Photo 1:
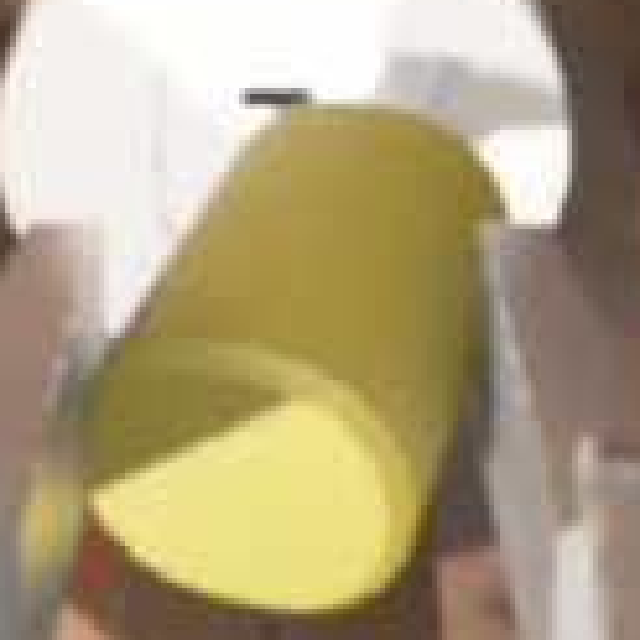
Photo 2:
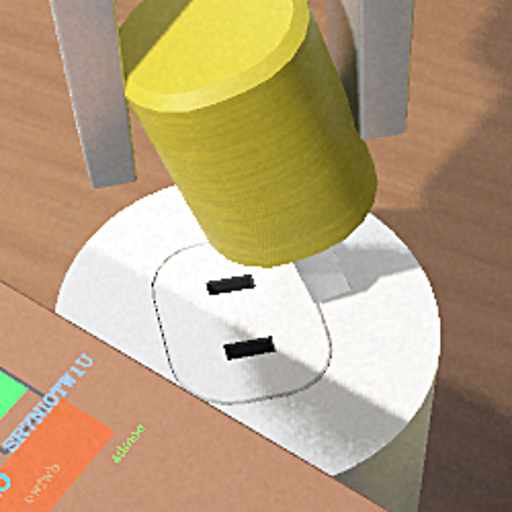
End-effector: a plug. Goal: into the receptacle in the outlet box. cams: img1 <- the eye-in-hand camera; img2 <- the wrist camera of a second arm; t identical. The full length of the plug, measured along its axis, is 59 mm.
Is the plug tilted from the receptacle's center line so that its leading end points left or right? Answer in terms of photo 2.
right
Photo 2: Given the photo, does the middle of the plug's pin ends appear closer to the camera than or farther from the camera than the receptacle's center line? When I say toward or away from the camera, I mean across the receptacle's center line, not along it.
farther
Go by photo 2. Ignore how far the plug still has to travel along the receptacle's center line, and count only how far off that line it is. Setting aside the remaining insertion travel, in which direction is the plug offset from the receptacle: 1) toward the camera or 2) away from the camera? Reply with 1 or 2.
2
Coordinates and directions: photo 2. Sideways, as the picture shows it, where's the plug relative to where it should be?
Too far right
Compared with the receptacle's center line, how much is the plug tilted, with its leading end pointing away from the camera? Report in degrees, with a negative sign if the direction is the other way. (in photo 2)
6
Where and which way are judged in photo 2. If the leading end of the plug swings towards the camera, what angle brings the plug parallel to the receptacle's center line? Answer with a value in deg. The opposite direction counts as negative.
6
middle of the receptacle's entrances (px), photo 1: [277, 150]
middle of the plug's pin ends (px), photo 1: [418, 116]
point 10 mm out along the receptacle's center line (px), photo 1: [276, 200]
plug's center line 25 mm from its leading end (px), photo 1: [353, 247]
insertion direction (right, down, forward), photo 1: [0.00, -0.39, 0.92]
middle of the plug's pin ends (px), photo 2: [320, 263]
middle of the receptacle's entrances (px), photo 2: [239, 315]
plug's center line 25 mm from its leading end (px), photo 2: [276, 173]
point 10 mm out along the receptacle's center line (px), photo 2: [239, 276]
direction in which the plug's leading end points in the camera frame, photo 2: [0.38, 0.64, 0.67]
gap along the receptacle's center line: 2 mm
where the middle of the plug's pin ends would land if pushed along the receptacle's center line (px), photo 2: [320, 272]
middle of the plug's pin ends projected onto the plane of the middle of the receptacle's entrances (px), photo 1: [417, 104]
